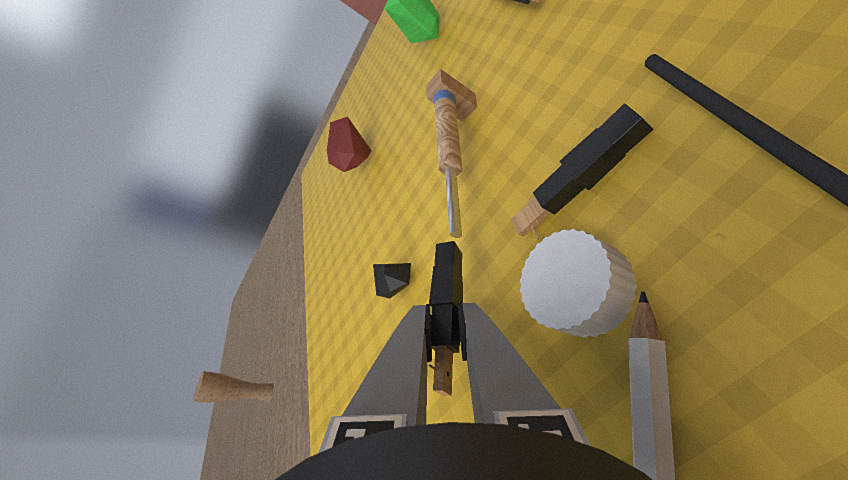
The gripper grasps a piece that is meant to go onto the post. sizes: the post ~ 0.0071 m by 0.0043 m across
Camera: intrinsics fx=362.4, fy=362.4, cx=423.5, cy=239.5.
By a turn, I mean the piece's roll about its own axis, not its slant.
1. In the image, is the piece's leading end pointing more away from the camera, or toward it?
away
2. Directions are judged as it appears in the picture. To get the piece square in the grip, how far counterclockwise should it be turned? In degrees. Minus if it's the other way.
-20
